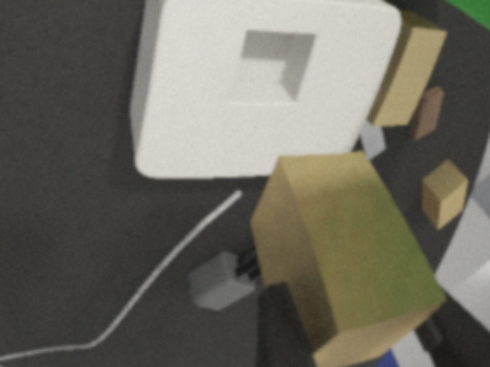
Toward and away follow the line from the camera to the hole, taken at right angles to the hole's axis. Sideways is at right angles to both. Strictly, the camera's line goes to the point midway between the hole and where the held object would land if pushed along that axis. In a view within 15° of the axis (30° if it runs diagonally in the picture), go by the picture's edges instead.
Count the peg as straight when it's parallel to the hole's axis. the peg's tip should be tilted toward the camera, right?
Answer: yes
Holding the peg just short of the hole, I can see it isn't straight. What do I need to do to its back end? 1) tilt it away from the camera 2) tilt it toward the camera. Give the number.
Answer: 1
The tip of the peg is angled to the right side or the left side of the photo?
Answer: It is angled to the right side.
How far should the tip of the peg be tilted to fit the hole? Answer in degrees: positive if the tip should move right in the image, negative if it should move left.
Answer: -5°
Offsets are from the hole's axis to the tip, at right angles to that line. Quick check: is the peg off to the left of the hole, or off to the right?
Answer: It's off to the left.
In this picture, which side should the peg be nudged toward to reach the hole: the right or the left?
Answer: It should be nudged toward the right.
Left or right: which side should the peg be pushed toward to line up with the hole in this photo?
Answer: right
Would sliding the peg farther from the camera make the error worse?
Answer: Yes
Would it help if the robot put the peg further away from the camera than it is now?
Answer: No
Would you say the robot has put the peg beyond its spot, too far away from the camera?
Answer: Yes
